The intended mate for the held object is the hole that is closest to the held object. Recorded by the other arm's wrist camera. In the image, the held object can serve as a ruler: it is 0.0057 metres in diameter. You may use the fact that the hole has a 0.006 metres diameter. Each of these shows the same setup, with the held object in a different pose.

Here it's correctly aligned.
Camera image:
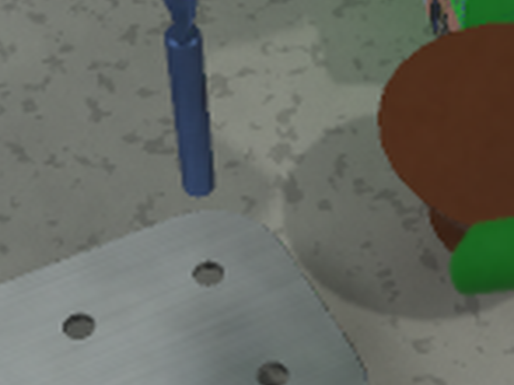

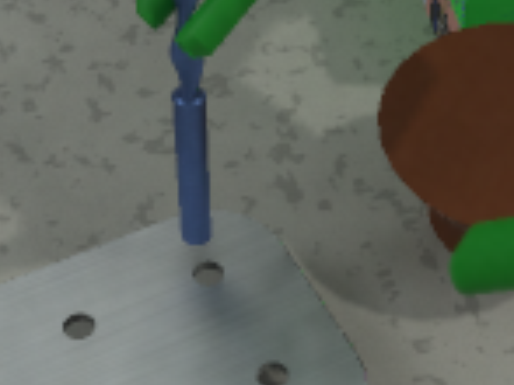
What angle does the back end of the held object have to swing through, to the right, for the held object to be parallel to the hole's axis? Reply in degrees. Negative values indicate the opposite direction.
-3
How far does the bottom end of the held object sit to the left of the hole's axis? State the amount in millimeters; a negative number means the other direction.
1.5
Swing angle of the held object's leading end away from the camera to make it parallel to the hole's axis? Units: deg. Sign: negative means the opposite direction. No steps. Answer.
5
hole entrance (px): (208, 273)
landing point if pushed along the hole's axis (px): (198, 251)
